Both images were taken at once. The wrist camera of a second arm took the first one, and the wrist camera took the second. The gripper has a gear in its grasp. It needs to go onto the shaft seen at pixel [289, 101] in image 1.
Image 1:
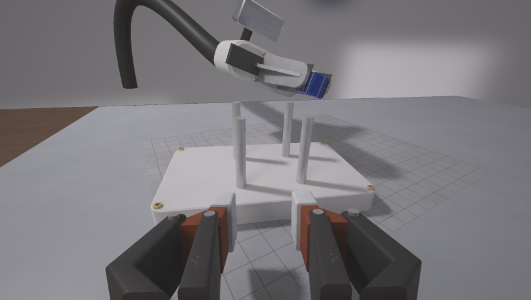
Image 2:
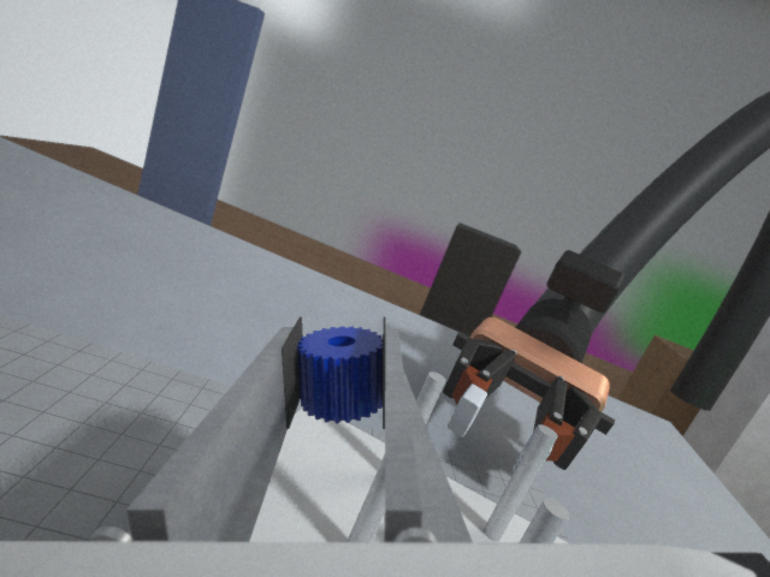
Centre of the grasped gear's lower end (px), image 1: (308, 94)
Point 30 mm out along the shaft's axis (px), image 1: (292, 67)
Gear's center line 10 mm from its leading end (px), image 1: (312, 84)
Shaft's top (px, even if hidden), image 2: (408, 429)
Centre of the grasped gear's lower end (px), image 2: (343, 399)
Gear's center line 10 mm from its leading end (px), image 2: (342, 371)
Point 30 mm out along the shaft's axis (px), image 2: (443, 351)
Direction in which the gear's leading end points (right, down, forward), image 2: [0.00, 0.96, 0.27]
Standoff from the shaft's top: 4.7 mm
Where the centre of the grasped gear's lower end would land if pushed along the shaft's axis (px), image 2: (338, 412)
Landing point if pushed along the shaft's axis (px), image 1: (307, 99)
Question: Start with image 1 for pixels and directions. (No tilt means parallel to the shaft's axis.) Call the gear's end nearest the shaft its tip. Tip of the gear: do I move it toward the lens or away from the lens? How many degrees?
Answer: Away from the lens, 12.1°
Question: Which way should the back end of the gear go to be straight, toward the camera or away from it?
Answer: Toward the camera, by 12.1°.
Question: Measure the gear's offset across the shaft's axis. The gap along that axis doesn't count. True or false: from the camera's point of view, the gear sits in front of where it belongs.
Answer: False
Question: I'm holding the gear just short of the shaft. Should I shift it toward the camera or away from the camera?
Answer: I should shift it toward the camera.
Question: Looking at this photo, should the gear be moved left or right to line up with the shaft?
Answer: It should be moved left.
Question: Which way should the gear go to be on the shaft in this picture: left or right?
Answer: left
